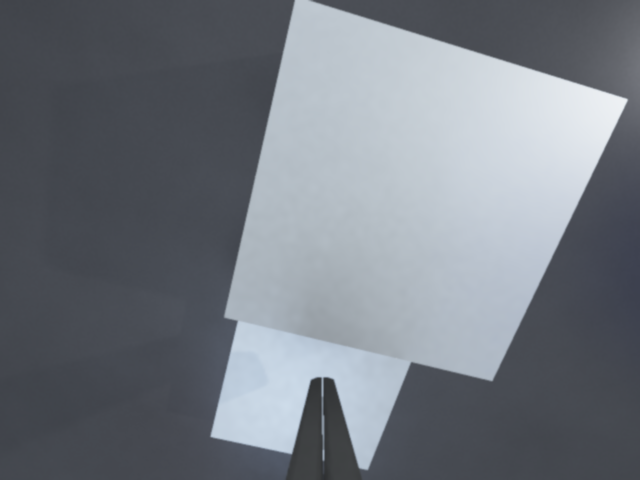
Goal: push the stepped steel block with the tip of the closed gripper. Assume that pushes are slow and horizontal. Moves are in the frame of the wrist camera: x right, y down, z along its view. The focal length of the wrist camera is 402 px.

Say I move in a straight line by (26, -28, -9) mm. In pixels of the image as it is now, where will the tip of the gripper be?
(428, 290)

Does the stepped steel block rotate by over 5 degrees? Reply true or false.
true

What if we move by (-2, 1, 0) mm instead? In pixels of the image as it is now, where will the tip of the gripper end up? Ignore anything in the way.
(313, 396)

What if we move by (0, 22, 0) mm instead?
(322, 470)
